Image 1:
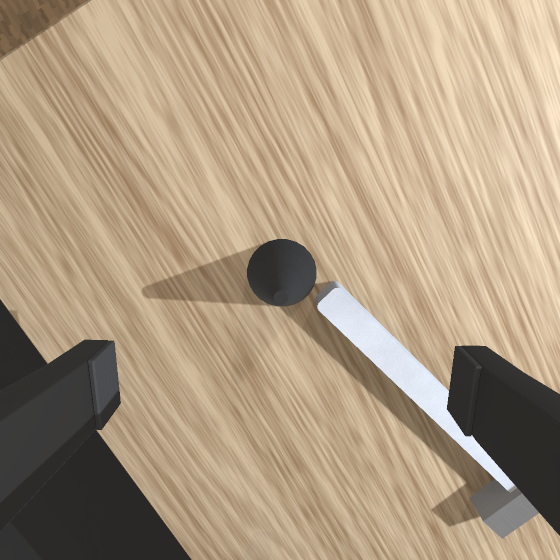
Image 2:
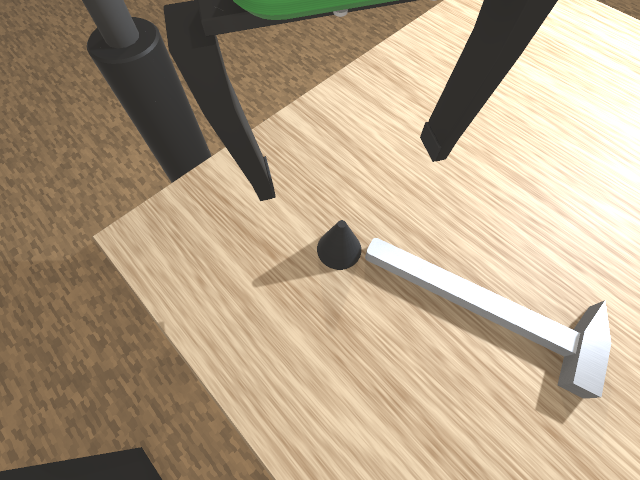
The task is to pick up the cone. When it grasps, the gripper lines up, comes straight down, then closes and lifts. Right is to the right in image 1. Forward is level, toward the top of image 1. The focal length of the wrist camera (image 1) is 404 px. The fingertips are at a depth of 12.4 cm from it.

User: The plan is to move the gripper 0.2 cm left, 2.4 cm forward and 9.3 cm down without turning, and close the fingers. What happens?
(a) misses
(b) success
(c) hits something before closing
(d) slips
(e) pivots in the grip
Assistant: a

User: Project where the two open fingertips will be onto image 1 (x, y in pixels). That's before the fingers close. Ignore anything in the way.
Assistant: [182, 244] and [380, 247]

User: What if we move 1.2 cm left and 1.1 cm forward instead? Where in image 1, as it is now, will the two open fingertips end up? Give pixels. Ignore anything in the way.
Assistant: [75, 338] and [414, 343]
